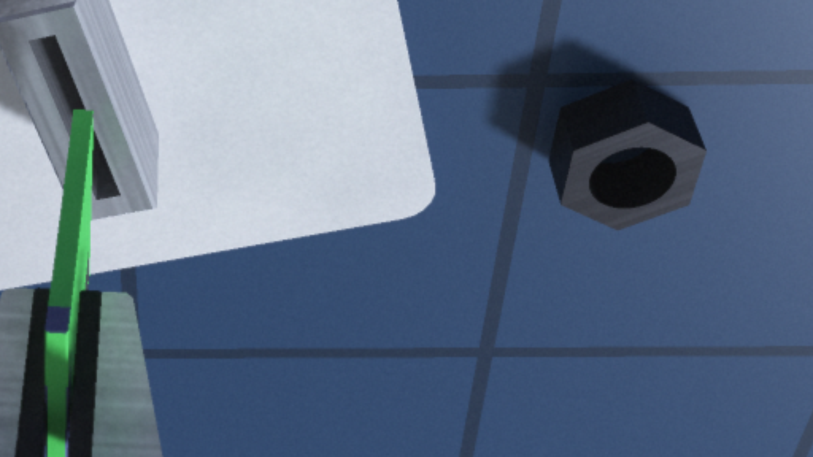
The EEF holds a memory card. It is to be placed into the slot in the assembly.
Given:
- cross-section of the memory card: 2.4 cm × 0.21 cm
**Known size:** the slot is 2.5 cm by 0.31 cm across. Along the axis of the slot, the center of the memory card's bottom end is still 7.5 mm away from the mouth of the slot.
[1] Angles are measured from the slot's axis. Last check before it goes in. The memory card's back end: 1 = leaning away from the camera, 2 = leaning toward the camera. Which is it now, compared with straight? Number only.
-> 2
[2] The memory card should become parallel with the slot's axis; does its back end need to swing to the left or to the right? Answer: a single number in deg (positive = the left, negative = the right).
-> -1
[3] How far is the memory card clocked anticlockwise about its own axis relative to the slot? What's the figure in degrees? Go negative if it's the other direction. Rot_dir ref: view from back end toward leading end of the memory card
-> -18
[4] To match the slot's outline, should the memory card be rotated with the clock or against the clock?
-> against
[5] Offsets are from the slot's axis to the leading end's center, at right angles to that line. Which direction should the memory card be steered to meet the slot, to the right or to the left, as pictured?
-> It should be steered to the left.
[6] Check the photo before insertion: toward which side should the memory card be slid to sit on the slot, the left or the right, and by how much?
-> The left, 1.3 mm
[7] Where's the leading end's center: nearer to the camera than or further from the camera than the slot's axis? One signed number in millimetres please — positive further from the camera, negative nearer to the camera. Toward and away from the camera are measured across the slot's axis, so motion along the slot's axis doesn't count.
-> 3.9
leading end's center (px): [82, 192]
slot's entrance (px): [76, 121]
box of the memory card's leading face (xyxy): [71, 108, 93, 270]
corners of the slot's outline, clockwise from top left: [28, 40], [55, 34], [121, 195], [96, 200]
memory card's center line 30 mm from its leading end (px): [58, 402]
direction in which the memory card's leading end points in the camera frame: [0.05, -0.62, 0.78]
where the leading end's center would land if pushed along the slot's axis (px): [85, 147]
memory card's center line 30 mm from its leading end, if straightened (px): [64, 411]
